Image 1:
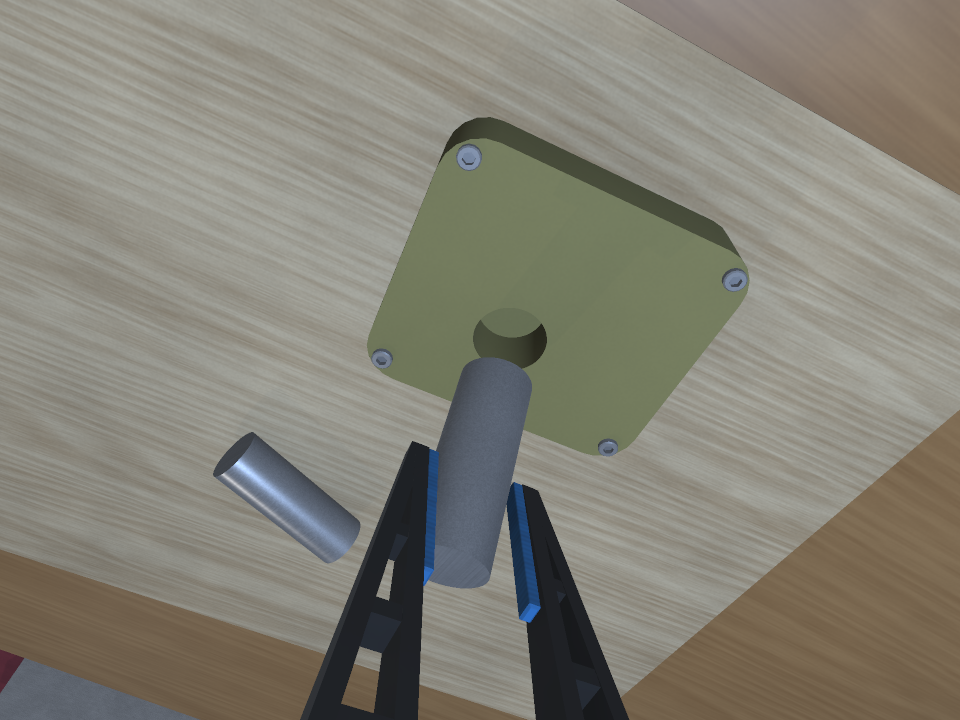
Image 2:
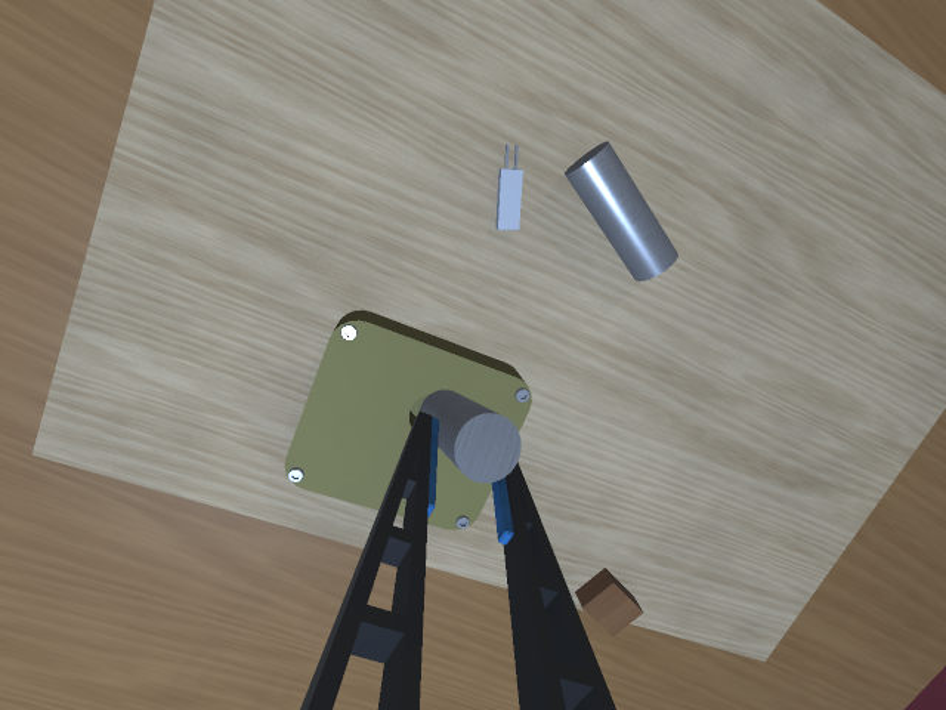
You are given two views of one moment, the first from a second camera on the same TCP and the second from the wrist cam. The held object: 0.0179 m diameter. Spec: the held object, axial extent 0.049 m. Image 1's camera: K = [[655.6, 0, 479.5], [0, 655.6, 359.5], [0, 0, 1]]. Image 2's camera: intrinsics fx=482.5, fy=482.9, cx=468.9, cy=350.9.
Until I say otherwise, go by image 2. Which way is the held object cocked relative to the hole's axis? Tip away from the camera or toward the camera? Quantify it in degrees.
12.0 degrees away

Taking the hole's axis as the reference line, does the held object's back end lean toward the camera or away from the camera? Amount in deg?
12.0 degrees toward

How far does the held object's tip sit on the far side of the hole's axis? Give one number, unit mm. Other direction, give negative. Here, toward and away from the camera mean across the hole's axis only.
-5.1

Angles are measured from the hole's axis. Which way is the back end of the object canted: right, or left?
It's canted right.

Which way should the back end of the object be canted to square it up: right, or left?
It should be canted left.

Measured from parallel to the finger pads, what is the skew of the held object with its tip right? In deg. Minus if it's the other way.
-3.4

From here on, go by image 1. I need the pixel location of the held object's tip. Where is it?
(496,382)

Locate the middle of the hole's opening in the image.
(509,339)

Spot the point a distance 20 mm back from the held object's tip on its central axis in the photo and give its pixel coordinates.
(478,448)

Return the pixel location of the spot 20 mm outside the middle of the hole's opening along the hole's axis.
(506,386)

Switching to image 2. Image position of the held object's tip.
(444,414)

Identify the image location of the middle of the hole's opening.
(434,416)

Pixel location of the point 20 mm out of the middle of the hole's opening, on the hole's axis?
(438,441)

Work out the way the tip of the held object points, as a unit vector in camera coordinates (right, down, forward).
[-0.28, -0.04, 0.96]

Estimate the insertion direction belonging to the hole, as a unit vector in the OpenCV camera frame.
[-0.13, -0.28, 0.95]

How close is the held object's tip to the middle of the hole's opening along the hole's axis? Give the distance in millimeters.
11.1 mm

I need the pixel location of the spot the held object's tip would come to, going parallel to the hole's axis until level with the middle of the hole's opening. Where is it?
(441,402)

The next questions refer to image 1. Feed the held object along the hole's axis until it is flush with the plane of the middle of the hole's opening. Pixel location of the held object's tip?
(498,357)

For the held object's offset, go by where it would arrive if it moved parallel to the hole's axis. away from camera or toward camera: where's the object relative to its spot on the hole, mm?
away from camera, 5.6 mm

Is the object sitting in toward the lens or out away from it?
out
